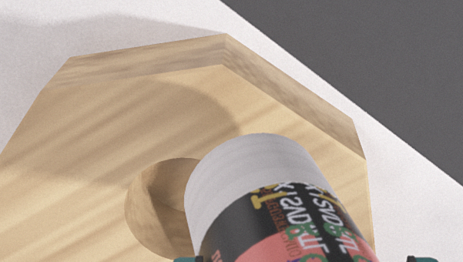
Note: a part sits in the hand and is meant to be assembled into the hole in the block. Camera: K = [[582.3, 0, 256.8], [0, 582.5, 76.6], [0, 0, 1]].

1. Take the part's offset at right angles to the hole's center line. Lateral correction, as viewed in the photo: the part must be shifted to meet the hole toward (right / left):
Left
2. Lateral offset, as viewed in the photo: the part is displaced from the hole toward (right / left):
Right
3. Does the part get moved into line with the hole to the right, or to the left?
left
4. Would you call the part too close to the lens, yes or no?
Yes
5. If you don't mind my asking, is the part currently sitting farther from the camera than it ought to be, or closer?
closer
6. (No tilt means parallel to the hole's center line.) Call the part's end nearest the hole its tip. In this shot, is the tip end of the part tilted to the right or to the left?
It's tilted to the left.
